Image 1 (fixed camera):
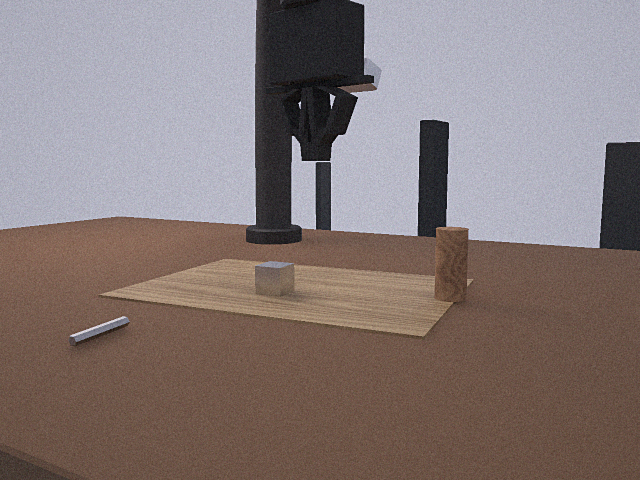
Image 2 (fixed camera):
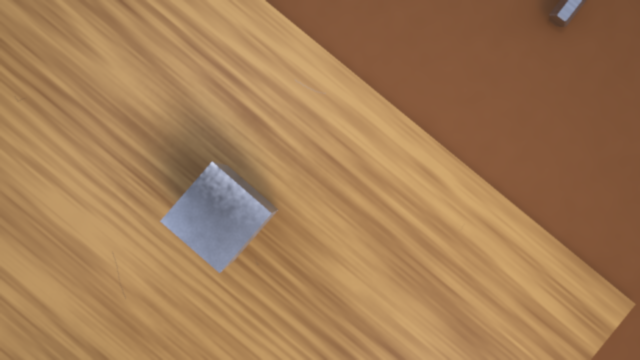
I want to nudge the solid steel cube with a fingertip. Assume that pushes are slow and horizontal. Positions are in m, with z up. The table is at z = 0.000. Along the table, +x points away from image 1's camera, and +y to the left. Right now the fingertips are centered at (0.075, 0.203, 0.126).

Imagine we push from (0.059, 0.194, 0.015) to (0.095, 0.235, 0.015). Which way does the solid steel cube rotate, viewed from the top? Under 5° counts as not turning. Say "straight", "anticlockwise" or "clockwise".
anticlockwise
